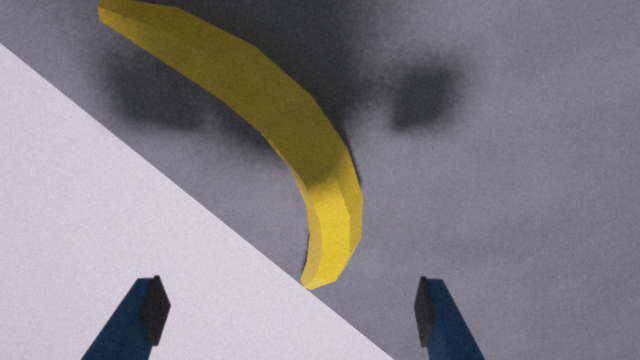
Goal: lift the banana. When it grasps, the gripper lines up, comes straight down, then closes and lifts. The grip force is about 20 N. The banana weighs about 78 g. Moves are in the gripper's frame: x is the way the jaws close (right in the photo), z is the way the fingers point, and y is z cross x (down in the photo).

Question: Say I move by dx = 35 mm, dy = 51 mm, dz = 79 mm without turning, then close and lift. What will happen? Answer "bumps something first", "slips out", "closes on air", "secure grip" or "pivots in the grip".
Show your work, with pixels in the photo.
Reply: Open fingertips: (296, 224) and (443, 224)
Their height above the table: 8 mm
Way in: clear.
The fingers overlap it by 16 mm from their tips.
Width at the pads: 29 mm
Once gripped, the pads press on it about 5° from head-on.
Weight: about 78 g
Center of mass: (295, 165), 48 mm horizontally from the middle of where it's gripped
The pads can hold that.
Answer: secure grip

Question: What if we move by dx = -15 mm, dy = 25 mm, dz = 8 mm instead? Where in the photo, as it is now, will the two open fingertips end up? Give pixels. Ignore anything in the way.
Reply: (148, 311) and (362, 312)

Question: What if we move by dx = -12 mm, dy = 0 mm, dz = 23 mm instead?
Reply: (150, 235) and (370, 236)
